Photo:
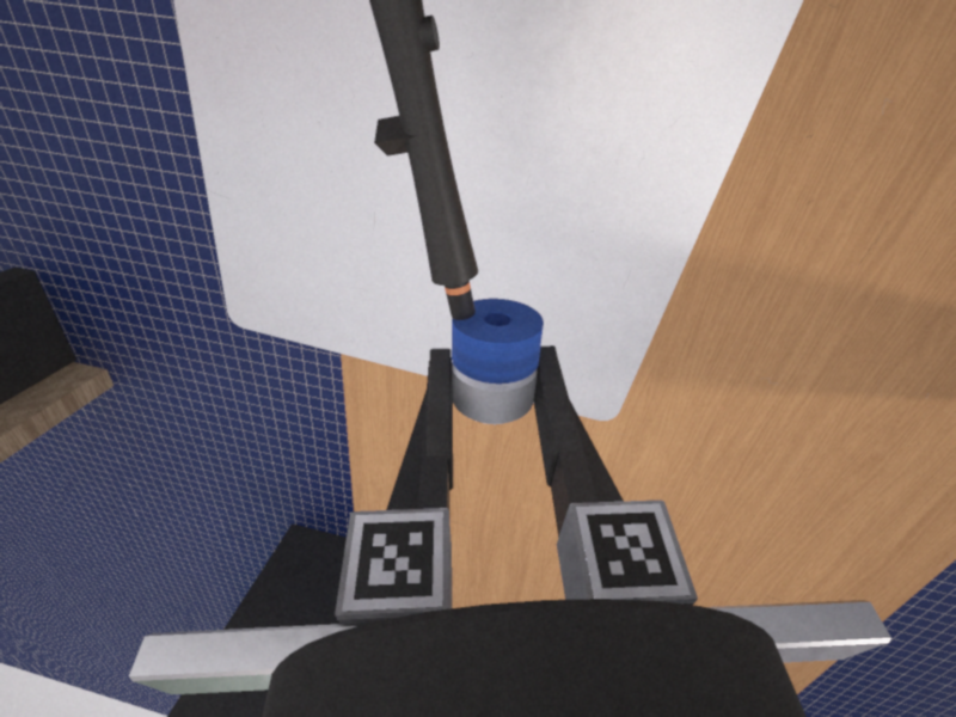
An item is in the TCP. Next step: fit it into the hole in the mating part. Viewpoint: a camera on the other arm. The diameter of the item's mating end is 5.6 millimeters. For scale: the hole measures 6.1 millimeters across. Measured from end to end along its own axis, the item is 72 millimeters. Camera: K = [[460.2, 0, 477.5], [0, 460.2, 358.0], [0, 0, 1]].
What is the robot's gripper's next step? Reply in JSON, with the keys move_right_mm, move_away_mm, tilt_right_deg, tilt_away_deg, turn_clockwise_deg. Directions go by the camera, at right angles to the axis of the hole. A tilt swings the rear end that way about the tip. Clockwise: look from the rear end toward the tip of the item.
{"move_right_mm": 7.7, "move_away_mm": -0.1, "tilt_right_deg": 12, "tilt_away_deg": 0, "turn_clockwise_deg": 0}
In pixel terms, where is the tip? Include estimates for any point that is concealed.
[463, 314]
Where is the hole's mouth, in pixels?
[497, 318]
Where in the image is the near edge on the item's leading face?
[462, 320]
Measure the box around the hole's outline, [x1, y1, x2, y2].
[484, 312, 511, 325]
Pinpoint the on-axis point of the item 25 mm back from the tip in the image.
[439, 200]
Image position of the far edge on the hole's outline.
[497, 312]
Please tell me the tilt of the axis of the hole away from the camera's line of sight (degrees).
61
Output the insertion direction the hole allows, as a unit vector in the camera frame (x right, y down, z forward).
[-0.04, 0.83, 0.56]
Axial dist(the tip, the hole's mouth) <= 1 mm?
Yes
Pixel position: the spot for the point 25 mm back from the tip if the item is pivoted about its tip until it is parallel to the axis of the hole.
[465, 199]
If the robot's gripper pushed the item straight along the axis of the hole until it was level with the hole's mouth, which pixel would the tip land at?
[463, 317]
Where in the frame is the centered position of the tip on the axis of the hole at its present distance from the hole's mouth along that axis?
[498, 316]
